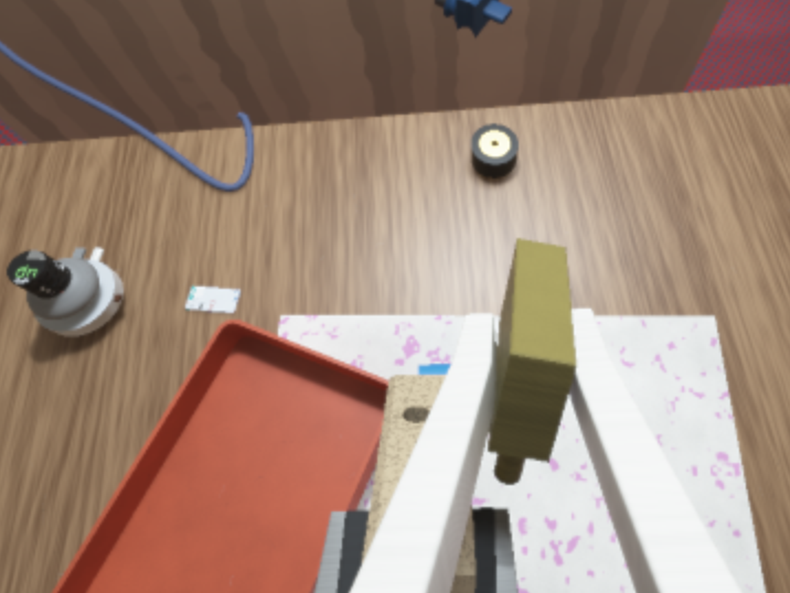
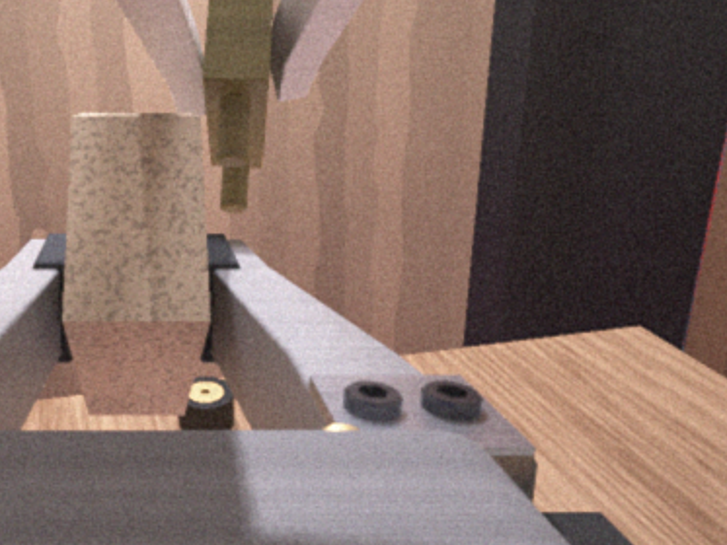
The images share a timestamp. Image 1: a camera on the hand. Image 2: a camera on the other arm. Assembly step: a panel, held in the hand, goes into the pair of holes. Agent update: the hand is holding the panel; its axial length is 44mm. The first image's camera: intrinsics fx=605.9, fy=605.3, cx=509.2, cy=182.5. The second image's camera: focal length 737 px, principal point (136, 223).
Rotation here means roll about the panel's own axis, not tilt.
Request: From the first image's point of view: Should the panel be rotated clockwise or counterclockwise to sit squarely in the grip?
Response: counterclockwise

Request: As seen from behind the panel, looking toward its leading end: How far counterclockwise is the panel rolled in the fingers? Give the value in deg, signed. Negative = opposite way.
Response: -2
